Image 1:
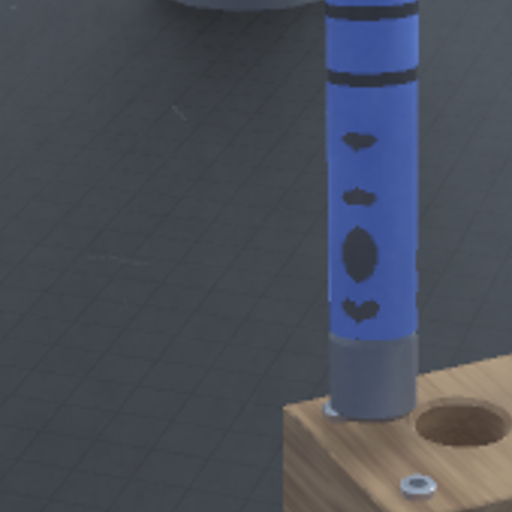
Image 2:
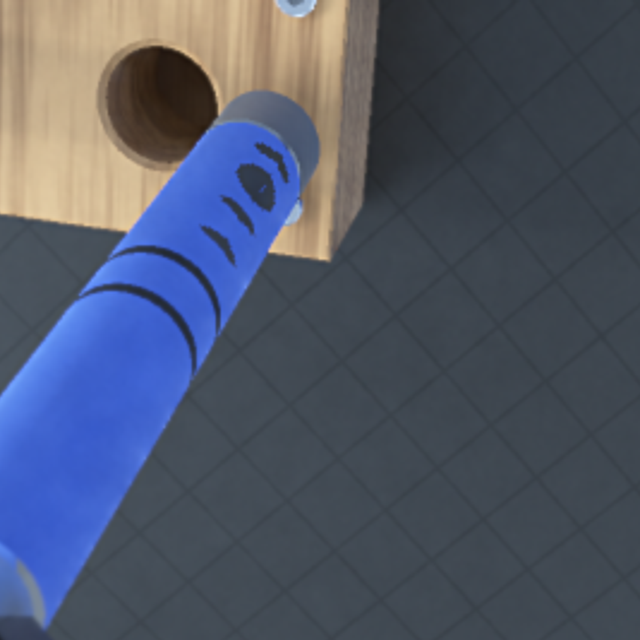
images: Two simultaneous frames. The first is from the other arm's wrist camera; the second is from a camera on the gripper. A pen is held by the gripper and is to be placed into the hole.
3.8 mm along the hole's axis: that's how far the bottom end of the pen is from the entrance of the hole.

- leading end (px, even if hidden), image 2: x=270, y=140
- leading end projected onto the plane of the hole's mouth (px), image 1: x=372, y=437
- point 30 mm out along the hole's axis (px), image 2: x=89, y=155
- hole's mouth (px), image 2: x=160, y=106
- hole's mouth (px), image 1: x=461, y=421
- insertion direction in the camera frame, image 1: [0.04, 0.87, 0.49]
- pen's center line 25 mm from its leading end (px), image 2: x=209, y=229

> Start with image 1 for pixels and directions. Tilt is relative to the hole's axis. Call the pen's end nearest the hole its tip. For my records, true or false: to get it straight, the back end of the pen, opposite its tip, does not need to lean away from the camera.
True

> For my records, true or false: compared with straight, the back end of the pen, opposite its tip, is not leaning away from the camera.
False
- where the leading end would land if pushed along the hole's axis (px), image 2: x=275, y=134

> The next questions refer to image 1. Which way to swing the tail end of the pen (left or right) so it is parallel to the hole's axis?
right
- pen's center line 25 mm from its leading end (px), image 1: x=372, y=220
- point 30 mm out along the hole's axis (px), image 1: x=472, y=209

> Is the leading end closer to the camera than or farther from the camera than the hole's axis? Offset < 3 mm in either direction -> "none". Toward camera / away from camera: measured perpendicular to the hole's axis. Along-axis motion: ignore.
closer

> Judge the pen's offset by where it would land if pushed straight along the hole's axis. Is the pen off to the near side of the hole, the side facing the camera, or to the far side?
near
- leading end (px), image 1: x=373, y=411

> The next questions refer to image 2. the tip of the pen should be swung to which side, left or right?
left

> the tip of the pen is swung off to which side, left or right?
right
